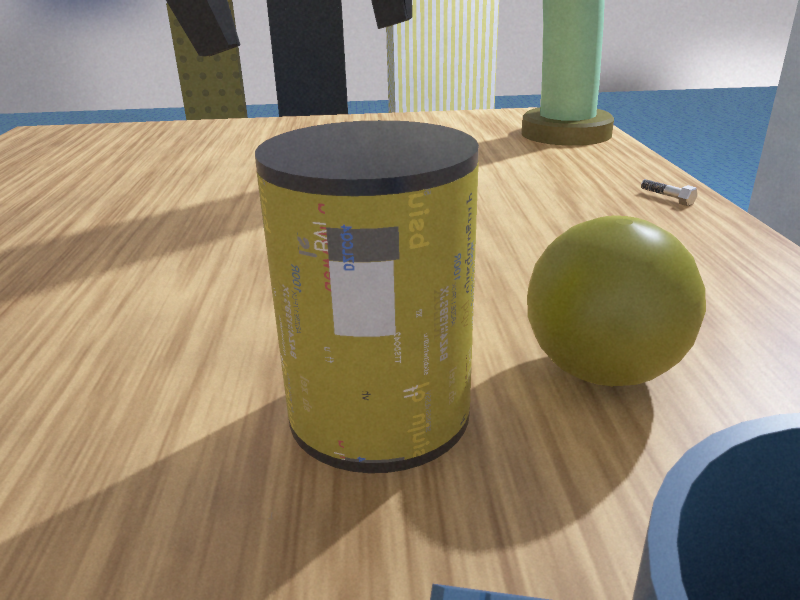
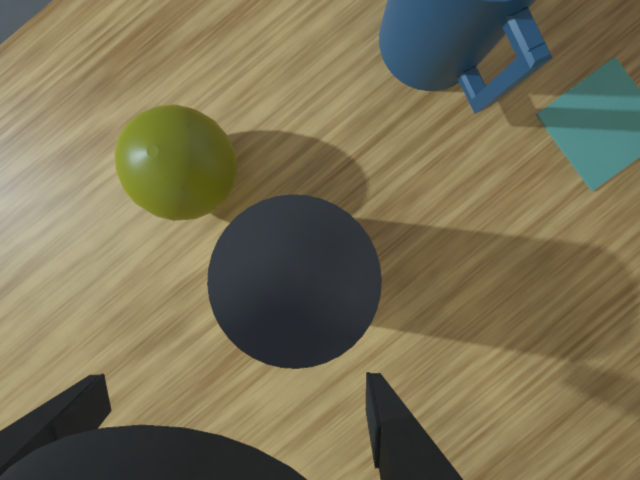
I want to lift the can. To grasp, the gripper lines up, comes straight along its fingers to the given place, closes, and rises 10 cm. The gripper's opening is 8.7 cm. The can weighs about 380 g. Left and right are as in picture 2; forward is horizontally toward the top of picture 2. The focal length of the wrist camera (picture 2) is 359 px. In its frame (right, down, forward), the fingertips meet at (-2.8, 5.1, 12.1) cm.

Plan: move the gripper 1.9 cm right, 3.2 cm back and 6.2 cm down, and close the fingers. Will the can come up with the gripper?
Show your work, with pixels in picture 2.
Open fingertips: (217, 403) and (387, 402)
Their height above the table: 7.9 cm
Way in: clear.
Between the pads: nothing. They close 2.2 cm to the side of it.
Answer: No.

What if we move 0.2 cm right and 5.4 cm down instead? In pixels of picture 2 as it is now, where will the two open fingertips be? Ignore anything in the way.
(179, 344) and (357, 343)

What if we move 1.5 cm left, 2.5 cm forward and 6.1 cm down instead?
(150, 290) and (321, 289)
